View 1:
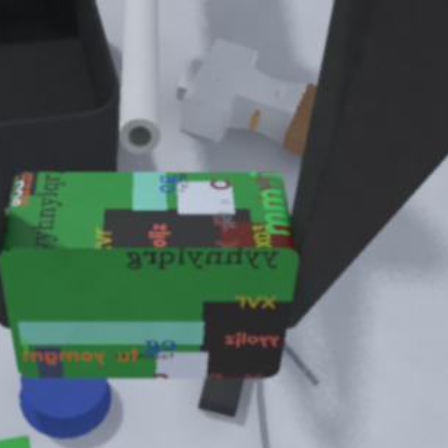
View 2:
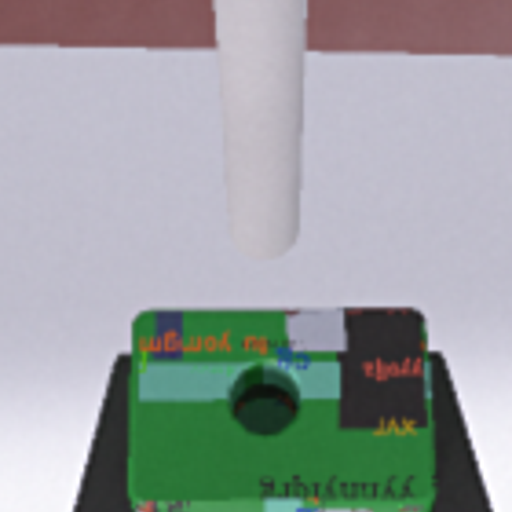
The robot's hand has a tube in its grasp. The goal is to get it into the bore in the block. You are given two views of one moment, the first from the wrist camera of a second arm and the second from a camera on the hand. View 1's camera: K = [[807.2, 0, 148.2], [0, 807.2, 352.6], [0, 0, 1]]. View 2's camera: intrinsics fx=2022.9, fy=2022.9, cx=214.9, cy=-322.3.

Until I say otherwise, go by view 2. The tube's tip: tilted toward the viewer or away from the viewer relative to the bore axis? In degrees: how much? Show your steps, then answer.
If it were straight, the tube would be seen about 20° from end-on
It's seen about 18° from end-on
Its rear end leans 20 - 18 = 2° toward the viewer, so its tip points away from the viewer
Answer: away, 2°

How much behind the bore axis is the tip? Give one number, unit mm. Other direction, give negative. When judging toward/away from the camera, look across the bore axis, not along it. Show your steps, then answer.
View 2: tip at (264,224), bore at (265,397)
View 1: tip at (139,136), bore at (135,242)
Let g be the gap along the axis, d the offset away from view 2's camera, and s the offset to the right in view 2
s ≈ 0.2 mm
In view 2 it looks 17.5 mm out along the axis: 0.26 g + 0.96 d = 17.5
In view 1 it looks 19.6 mm out along the axis: 0.62 g - 0.78 d + 0.02 s = 19.6
Solving: g = 40.7 mm, d = 7.2 mm
Answer: 7.2
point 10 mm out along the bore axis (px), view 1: (136,201)
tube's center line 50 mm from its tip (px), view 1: (141,11)
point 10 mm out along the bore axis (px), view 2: (264,374)
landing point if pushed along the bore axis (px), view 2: (265,338)
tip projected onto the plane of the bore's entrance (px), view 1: (137,279)

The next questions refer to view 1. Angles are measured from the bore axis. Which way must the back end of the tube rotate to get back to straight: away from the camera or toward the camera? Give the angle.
Away from the camera, 2°
